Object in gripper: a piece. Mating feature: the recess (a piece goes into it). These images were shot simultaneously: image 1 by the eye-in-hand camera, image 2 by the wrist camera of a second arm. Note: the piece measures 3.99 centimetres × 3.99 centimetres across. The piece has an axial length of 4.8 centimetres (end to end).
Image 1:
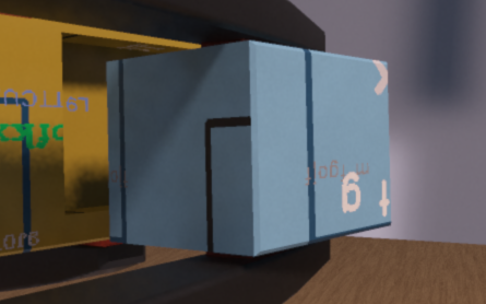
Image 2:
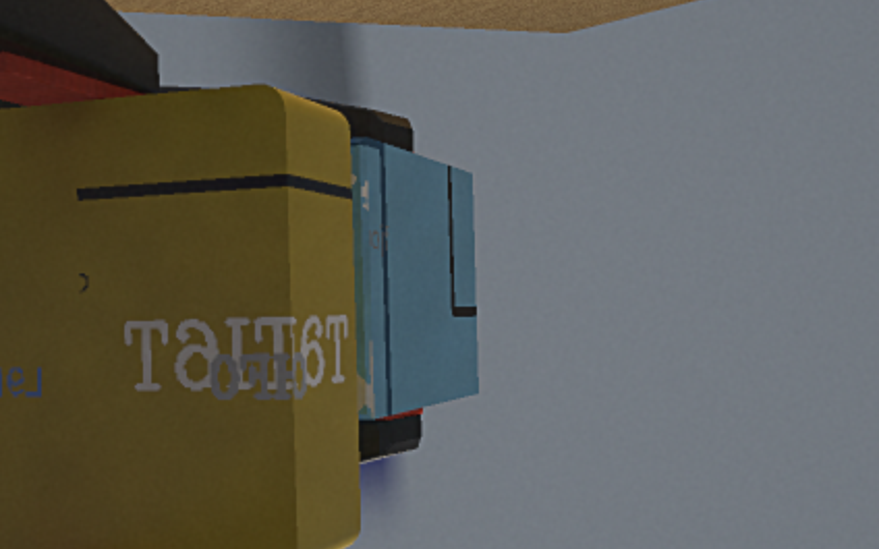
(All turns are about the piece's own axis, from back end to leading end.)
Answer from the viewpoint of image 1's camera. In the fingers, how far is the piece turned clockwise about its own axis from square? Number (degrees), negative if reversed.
0
